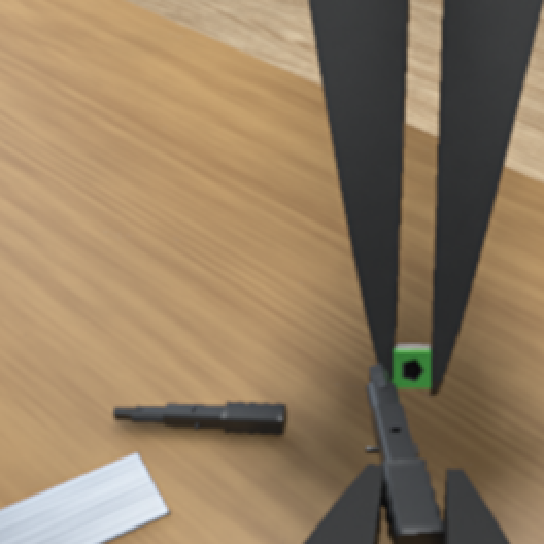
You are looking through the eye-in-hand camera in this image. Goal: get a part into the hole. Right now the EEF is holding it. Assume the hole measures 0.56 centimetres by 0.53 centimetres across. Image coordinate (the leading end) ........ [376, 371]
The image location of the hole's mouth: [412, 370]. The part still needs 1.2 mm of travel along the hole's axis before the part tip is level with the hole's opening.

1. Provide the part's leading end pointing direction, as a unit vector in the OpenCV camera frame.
[-0.19, -0.55, 0.81]
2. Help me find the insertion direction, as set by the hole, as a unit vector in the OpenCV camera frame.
[-0.02, -0.13, 0.99]
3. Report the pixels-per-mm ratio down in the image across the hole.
4.1
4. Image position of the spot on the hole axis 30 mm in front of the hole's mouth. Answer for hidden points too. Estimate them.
[410, 386]
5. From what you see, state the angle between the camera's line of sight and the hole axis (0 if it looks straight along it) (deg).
6°
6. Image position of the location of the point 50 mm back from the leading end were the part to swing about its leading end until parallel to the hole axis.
[363, 401]
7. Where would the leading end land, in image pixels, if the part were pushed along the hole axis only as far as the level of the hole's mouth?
[376, 370]
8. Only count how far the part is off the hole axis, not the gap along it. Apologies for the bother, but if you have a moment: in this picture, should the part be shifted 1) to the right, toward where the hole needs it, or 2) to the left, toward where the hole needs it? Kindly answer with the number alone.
1
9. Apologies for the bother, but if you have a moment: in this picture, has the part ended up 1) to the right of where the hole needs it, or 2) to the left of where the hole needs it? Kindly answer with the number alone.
2
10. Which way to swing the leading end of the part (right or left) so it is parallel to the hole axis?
right
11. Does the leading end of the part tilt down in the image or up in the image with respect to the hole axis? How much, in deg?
up, 26°
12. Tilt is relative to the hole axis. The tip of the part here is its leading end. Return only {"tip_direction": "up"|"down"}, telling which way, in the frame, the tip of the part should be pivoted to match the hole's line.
{"tip_direction": "down"}
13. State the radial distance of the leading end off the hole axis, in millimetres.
8.5 mm
